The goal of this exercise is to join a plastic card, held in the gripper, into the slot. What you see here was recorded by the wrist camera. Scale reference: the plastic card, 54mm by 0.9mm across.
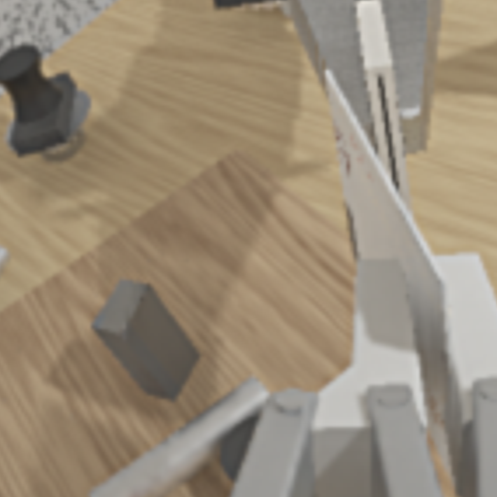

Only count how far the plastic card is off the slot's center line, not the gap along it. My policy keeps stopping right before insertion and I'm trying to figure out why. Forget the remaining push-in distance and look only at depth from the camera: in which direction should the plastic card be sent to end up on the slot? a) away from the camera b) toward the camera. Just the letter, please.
a
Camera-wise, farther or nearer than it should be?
Nearer
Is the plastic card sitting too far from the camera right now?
No
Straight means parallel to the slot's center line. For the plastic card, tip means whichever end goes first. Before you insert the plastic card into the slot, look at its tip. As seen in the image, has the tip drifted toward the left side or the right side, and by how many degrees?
The left side, 11 degrees
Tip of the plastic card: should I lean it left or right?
Right.
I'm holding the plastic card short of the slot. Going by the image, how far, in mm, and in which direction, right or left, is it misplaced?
12.9 mm, left
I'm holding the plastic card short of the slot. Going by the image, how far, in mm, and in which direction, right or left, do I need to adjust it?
12.9 mm, right
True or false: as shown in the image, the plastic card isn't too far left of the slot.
False
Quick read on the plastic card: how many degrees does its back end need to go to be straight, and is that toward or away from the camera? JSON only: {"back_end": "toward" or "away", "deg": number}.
{"back_end": "away", "deg": 7}
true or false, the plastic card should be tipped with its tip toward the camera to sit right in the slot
true
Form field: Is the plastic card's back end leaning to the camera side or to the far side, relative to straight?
The back end leans 7° to the camera side.
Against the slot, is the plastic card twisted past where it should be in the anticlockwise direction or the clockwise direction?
clockwise
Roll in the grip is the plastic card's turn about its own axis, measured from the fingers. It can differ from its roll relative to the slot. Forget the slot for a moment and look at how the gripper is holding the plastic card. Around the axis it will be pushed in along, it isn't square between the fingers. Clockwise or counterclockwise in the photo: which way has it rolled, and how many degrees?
counterclockwise, 6 degrees
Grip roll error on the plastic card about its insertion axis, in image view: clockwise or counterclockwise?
counterclockwise
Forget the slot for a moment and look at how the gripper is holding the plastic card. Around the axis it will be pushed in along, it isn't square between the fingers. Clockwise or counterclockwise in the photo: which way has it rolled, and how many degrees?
counterclockwise, 6 degrees
